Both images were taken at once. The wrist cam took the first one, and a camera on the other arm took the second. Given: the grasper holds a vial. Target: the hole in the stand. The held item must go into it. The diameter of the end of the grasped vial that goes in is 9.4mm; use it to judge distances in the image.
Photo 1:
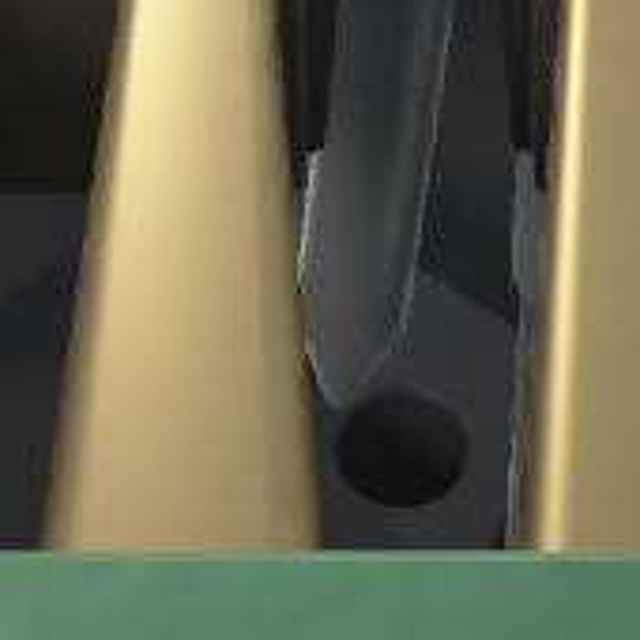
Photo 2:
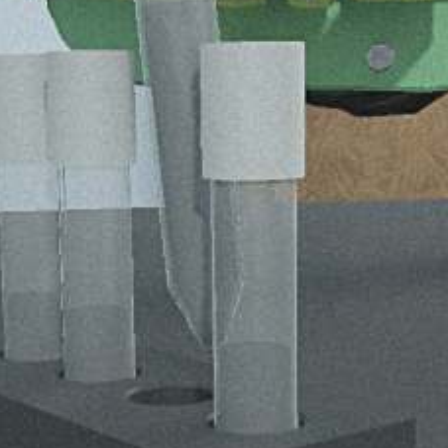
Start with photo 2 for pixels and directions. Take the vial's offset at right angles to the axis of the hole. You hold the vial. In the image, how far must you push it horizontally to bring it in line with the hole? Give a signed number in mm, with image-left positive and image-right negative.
+5.3 mm
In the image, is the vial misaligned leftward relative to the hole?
No
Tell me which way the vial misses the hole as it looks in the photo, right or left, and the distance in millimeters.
Right, 5.3 millimeters
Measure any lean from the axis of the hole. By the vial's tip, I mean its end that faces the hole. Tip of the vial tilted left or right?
Right
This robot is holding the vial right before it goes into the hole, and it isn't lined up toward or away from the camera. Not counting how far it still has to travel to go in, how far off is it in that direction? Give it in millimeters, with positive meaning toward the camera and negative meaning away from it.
+0.9 mm
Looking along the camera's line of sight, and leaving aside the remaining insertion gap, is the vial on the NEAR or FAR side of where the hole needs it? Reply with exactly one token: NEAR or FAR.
NEAR
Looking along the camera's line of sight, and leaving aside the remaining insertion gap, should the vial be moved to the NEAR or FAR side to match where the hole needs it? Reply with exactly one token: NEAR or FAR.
FAR
